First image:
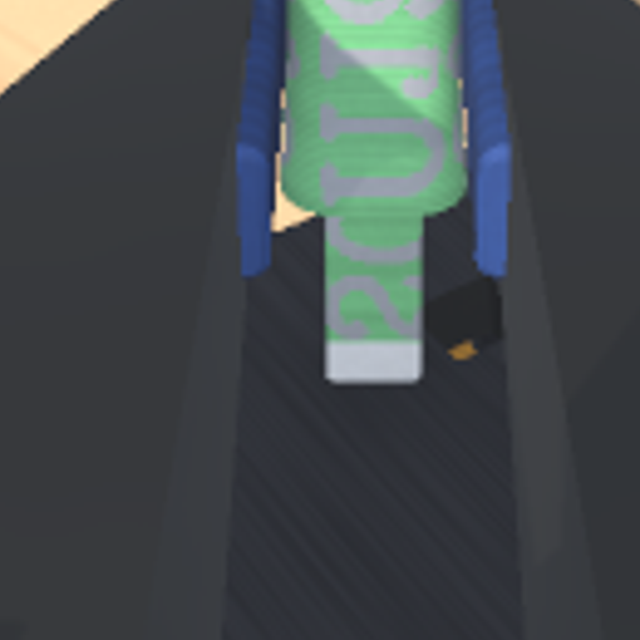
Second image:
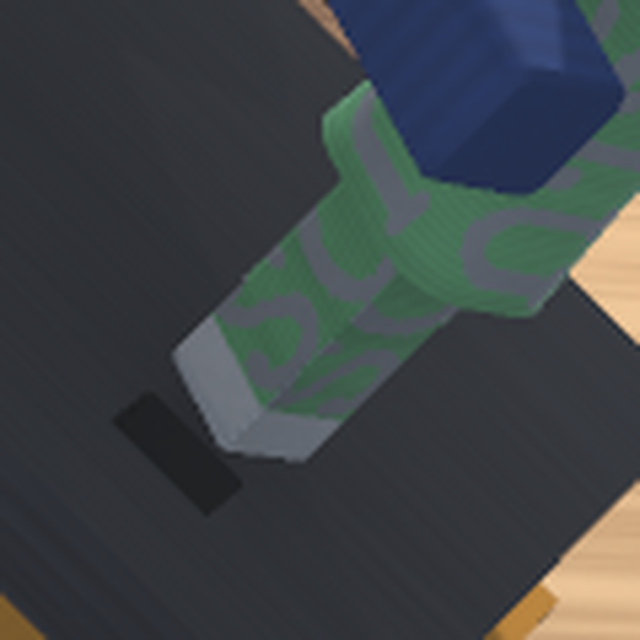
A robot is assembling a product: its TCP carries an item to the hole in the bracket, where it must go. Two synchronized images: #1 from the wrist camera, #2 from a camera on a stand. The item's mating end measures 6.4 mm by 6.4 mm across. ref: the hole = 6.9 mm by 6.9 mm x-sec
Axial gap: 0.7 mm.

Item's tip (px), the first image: (373, 354)
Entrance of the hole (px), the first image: (472, 316)
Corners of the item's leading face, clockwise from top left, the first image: (328, 327), (418, 327), (419, 382), (326, 382)
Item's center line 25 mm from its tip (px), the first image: (373, 44)
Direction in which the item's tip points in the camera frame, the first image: [0.00, 0.92, 0.39]
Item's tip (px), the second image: (236, 408)
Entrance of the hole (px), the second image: (178, 452)
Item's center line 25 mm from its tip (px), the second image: (547, 97)
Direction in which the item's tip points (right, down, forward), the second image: [-0.66, 0.56, 0.49]
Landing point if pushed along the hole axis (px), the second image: (228, 417)
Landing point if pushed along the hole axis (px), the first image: (374, 361)
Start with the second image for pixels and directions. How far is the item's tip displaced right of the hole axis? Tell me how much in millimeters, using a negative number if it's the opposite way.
+0.6
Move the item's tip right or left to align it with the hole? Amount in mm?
Left, 0.6 mm
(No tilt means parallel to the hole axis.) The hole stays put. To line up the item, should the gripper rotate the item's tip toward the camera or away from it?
Rotate the tip 7° toward the camera.
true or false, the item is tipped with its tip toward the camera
false
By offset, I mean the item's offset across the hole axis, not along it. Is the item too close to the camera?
No.
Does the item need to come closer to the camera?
Yes.
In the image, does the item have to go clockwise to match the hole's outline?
No.
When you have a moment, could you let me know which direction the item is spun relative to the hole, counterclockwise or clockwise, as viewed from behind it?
Clockwise
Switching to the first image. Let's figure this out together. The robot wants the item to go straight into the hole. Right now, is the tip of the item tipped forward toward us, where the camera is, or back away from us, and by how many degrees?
Forward toward us, 5 degrees.
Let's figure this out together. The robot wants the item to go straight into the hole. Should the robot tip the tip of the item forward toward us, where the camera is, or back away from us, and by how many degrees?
Back away from us, 5 degrees.
